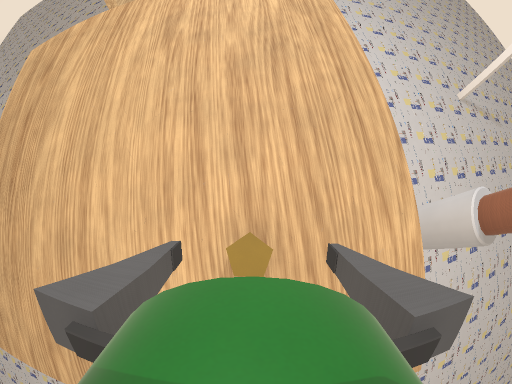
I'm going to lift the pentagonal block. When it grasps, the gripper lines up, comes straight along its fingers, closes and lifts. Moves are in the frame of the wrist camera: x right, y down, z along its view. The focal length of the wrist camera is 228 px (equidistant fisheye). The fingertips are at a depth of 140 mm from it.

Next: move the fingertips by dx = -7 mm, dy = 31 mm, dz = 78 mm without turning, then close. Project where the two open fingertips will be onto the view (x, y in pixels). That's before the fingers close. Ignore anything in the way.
(201, 260) and (295, 262)

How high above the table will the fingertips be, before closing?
4 mm

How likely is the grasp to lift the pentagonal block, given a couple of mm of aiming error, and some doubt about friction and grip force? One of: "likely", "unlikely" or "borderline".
likely
